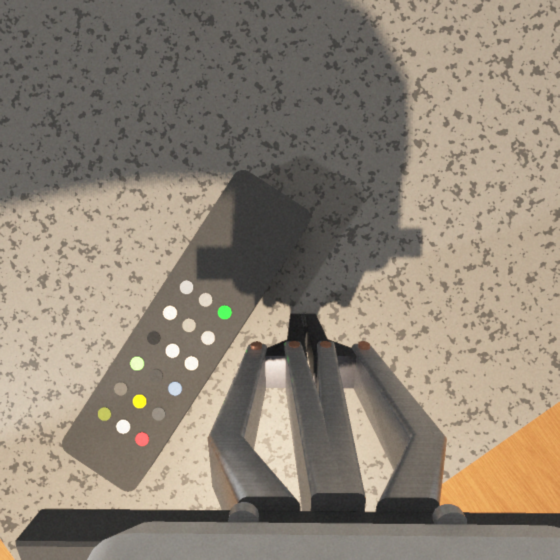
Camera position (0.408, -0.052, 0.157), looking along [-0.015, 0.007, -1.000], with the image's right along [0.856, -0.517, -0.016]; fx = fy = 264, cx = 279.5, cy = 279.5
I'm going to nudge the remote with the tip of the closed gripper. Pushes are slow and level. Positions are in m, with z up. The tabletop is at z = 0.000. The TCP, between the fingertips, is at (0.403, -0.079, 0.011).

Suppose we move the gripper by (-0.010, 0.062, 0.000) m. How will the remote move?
It slides, and turns counterclockwise by about 25° (seen from above).
